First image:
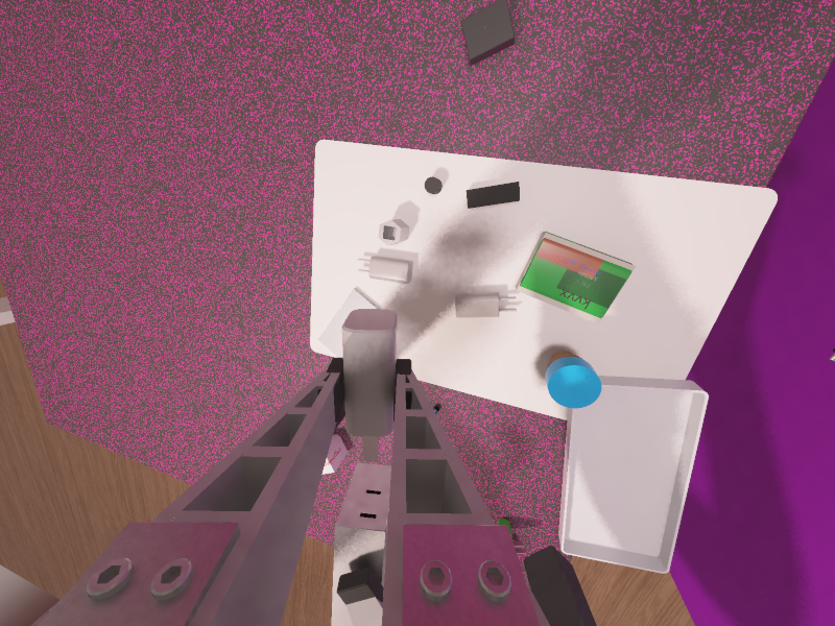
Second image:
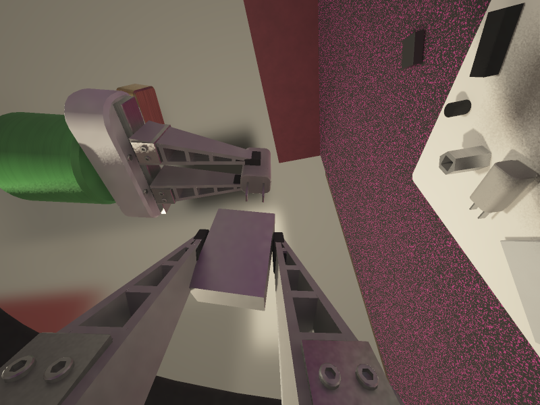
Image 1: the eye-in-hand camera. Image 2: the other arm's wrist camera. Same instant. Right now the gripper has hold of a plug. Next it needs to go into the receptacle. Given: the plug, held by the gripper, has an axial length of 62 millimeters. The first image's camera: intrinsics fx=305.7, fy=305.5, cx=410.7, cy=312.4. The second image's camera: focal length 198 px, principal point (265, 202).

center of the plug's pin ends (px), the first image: (372, 449)
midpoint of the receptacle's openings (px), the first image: (370, 503)
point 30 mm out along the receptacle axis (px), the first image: (374, 442)
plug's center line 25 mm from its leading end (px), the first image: (371, 402)
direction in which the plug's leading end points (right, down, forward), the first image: [-0.04, 0.95, 0.32]
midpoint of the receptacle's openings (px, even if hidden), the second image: (238, 217)
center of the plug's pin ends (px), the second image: (254, 199)
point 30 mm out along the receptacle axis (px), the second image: (247, 188)
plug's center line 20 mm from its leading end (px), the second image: (255, 182)
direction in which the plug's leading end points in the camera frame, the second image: [-0.01, 0.69, -0.72]
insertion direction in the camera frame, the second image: [-0.13, 0.71, -0.69]
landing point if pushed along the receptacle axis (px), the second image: (249, 220)
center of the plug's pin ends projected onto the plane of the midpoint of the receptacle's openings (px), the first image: (369, 490)
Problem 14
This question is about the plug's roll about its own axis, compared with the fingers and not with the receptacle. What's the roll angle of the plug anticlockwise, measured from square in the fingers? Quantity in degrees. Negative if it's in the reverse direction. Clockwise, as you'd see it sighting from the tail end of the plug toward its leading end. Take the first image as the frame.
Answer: 0
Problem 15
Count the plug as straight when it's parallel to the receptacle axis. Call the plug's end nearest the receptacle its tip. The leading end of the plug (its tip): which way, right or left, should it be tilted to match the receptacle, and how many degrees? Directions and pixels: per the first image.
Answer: Left, 3°
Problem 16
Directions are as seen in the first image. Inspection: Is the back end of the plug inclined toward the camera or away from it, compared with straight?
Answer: The back end is inclined 7° toward the camera.
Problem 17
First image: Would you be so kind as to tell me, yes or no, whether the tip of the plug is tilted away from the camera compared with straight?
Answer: Yes
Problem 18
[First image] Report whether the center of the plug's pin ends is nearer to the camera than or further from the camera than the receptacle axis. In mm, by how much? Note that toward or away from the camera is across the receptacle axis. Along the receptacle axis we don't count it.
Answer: 7.5 mm further
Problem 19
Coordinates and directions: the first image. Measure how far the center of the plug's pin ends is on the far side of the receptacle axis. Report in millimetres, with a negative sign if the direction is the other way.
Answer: 7.5
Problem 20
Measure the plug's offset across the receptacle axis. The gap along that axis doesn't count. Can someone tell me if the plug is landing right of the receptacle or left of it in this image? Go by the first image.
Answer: It's landing left of it.
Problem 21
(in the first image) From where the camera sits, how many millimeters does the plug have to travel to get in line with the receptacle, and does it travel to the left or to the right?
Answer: 0.9 mm, to the right
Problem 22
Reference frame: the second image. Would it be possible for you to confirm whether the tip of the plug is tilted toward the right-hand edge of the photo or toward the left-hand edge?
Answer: It is tilted toward the right-hand edge.
